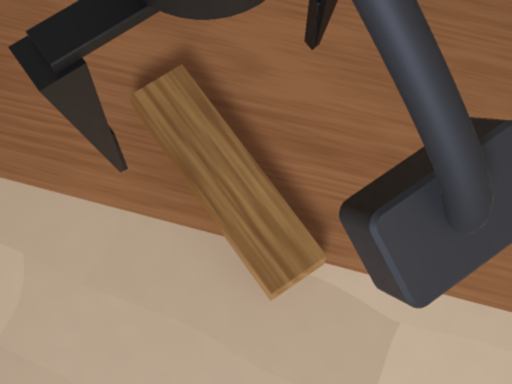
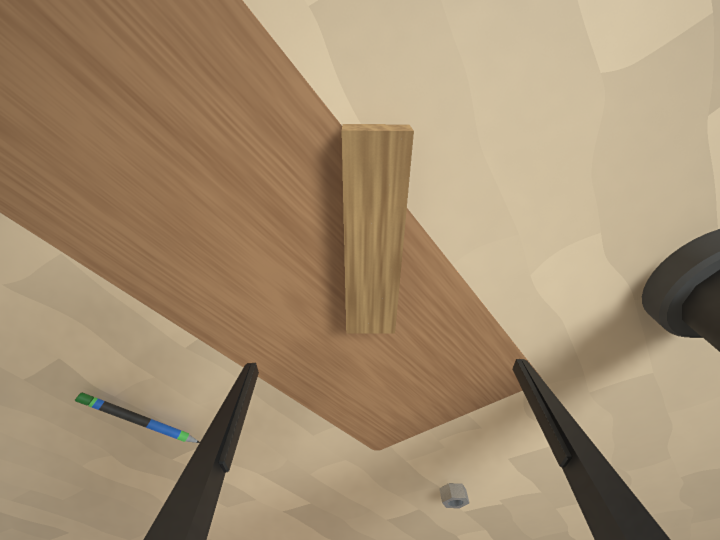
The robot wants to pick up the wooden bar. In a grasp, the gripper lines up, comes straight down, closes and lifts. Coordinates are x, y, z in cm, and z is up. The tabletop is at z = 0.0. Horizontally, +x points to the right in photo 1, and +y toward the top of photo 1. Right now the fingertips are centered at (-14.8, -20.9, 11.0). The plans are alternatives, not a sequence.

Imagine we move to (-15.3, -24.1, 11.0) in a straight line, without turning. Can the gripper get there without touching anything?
Yes

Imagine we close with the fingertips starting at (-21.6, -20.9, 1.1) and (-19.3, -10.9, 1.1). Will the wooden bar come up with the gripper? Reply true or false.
false

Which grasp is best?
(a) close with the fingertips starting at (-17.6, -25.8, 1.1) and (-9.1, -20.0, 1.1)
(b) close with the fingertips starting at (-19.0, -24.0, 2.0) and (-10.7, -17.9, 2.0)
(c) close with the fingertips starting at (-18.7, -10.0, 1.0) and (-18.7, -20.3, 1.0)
(a)

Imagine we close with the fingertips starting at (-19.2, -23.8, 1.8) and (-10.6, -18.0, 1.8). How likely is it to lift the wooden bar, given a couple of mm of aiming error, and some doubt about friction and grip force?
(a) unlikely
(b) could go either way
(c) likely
b

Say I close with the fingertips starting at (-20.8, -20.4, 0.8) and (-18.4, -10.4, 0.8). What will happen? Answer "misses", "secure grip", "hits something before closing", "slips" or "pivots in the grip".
slips

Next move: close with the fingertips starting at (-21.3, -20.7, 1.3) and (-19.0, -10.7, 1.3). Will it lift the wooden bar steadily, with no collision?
No

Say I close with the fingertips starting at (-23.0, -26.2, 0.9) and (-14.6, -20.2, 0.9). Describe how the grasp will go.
A finger hits the wooden bar on the way in.

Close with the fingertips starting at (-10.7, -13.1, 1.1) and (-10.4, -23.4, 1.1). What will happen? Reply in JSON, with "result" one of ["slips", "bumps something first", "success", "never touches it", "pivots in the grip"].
{"result": "bumps something first"}

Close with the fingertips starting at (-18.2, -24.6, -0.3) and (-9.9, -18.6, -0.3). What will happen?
A finger hits the table on the way in.

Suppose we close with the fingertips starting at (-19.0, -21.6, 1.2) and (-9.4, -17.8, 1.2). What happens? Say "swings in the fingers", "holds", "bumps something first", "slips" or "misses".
holds

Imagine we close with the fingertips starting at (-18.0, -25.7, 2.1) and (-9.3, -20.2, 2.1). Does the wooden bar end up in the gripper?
No.
